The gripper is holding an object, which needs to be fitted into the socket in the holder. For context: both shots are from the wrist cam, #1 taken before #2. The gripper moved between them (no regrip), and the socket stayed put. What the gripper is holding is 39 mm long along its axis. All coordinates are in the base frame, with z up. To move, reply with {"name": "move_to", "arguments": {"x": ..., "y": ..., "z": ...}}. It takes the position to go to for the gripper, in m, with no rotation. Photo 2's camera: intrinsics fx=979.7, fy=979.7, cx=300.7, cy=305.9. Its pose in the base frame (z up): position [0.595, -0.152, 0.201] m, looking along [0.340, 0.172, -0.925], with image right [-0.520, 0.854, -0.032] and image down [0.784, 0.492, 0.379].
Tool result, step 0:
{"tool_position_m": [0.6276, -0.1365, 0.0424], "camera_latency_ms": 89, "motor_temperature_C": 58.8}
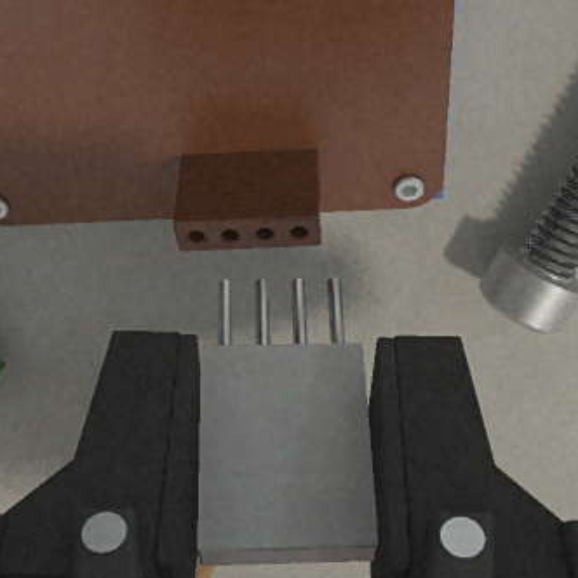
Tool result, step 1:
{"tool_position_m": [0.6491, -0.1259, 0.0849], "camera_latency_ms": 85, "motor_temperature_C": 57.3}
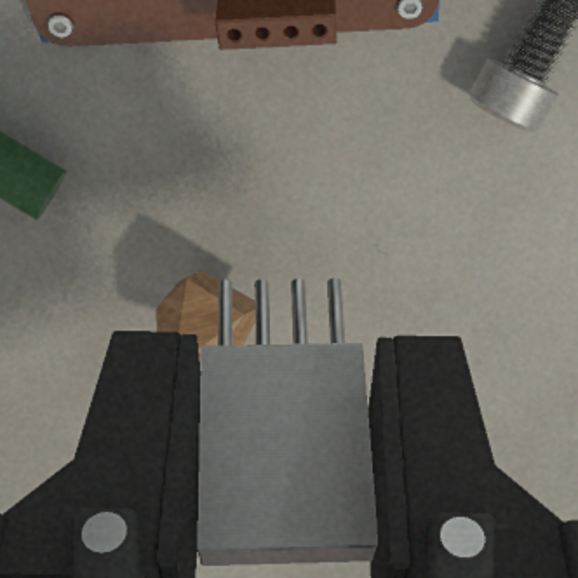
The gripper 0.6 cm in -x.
{"name": "move_to", "arguments": {"x": 0.6431, "y": -0.1259, "z": 0.0849}}
